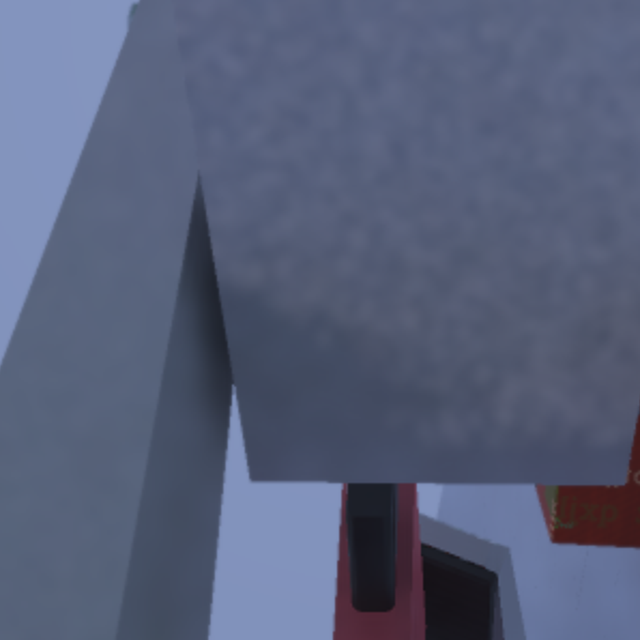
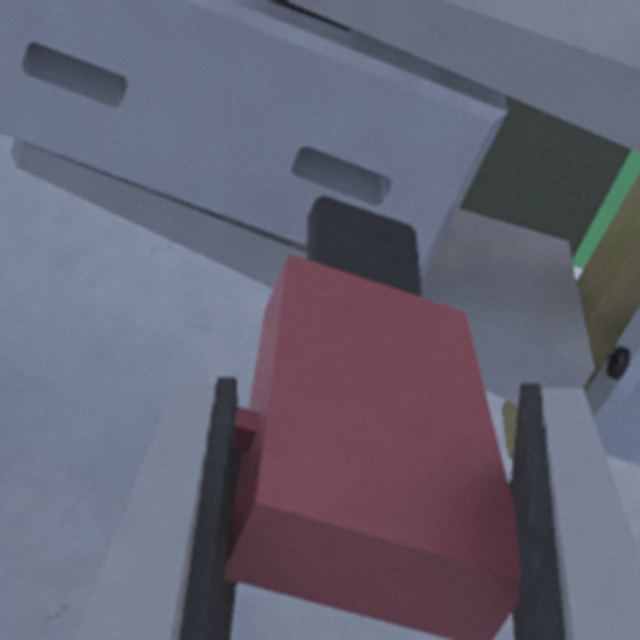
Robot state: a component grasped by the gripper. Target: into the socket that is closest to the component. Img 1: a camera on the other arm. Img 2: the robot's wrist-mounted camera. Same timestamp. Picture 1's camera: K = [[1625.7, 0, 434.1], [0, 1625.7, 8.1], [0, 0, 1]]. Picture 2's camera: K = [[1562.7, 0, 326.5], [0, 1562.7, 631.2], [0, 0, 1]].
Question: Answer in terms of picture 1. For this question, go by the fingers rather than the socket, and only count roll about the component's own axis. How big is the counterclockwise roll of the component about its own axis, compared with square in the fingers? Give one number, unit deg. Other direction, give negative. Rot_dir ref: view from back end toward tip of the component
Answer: -21

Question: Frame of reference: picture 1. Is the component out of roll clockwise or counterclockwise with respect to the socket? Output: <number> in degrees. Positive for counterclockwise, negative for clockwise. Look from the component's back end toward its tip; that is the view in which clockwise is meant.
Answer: 0

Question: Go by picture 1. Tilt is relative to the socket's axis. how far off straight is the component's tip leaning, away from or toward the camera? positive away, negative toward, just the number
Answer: +3°

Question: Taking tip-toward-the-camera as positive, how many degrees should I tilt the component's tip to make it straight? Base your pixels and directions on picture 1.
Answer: 3 degrees

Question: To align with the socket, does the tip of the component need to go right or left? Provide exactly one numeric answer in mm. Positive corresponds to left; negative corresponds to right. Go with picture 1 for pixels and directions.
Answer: -8
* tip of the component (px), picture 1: (371, 456)
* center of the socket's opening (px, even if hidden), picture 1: (460, 307)
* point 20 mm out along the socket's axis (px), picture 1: (457, 429)
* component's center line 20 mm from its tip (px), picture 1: (376, 561)
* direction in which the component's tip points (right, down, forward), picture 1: [0.00, -0.73, -0.69]
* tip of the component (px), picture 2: (361, 224)
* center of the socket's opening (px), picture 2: (341, 176)
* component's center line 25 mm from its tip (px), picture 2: (367, 350)
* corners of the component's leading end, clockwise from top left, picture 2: (319, 193), (416, 226), (402, 255), (306, 222)
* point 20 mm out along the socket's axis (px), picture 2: (336, 256)
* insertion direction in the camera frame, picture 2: [0.04, -0.70, 0.71]
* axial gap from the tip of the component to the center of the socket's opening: 25 mm
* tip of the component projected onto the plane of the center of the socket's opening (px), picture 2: (365, 124)
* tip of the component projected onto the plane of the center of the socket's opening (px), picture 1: (363, 307)
